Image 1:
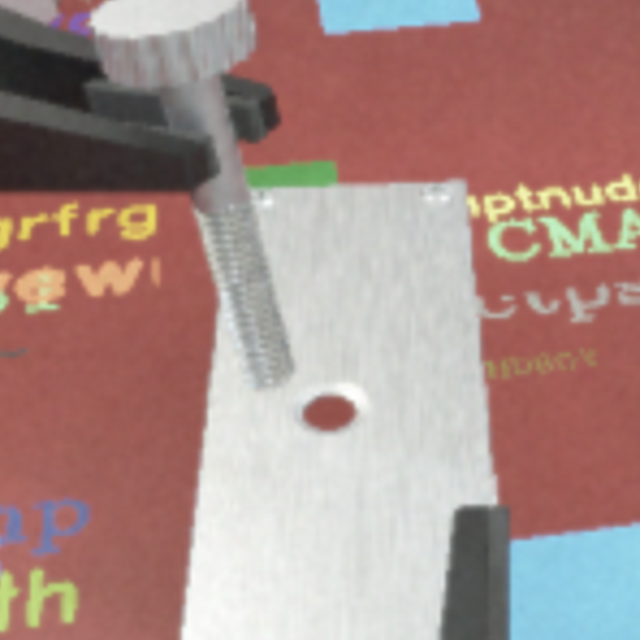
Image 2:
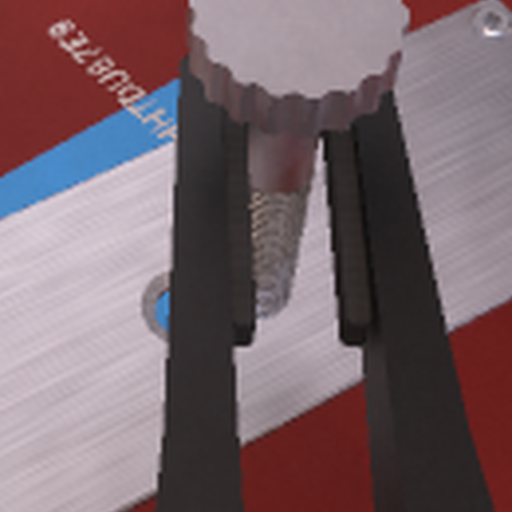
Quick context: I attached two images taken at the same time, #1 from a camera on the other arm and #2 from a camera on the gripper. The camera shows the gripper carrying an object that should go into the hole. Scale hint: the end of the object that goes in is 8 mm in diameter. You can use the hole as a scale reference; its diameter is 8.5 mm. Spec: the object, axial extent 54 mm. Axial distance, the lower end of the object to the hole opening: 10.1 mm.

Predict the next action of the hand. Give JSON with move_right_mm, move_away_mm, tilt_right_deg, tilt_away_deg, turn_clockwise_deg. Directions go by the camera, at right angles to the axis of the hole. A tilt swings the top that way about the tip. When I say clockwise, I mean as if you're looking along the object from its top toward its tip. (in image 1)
{"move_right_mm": 8.1, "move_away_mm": 2.7, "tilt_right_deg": 6, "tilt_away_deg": -7, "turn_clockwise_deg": 0}
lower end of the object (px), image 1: (270, 375)
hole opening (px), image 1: (329, 408)
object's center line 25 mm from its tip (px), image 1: (227, 221)
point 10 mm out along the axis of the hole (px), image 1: (324, 357)
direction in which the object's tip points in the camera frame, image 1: [0.13, 0.75, 0.65]
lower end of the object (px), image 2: (257, 290)
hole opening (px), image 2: (189, 306)
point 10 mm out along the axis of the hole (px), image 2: (194, 257)
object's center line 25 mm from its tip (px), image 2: (273, 178)
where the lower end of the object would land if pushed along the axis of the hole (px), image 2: (249, 339)
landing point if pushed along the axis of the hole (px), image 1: (278, 426)
